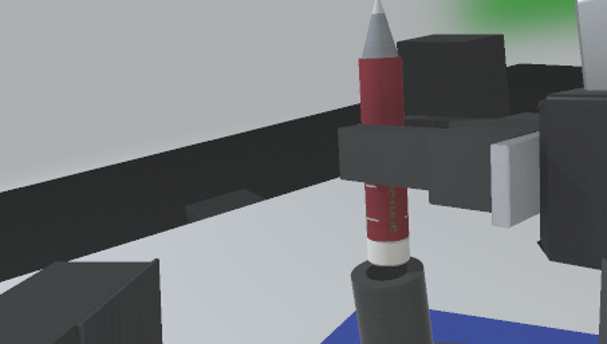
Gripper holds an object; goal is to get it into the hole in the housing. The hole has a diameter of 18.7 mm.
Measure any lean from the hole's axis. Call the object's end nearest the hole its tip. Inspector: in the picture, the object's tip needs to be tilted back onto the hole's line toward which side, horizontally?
Right

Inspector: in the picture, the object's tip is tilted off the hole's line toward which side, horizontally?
Left

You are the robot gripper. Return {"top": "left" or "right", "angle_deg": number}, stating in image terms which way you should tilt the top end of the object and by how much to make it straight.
{"top": "left", "angle_deg": 5}

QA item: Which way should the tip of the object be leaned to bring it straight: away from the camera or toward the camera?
The tip should be leaned 6° away from the camera.

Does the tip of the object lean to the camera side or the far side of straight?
It leans to the camera side, by 6°.

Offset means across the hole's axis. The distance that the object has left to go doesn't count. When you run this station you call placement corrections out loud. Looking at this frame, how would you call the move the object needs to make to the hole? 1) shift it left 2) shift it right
1

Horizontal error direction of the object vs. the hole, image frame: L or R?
R

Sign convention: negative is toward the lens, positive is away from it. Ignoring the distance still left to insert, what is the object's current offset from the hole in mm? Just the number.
4

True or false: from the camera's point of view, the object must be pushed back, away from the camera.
False
